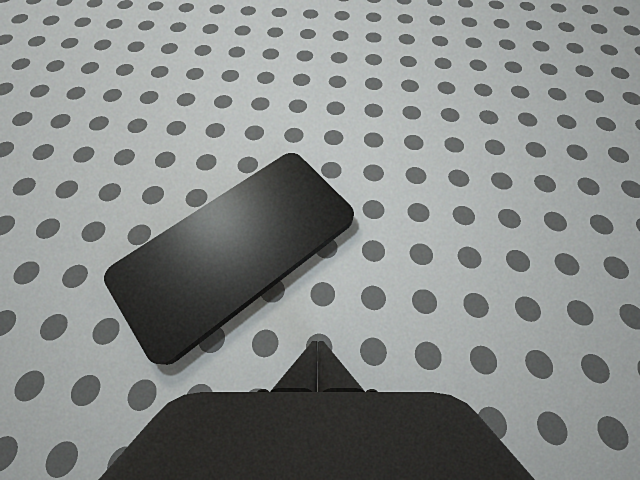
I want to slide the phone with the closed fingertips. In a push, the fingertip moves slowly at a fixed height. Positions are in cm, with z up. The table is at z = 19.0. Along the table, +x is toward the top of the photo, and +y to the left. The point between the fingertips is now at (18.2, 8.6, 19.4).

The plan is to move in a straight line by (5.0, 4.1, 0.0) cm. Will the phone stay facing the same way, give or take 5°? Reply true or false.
true
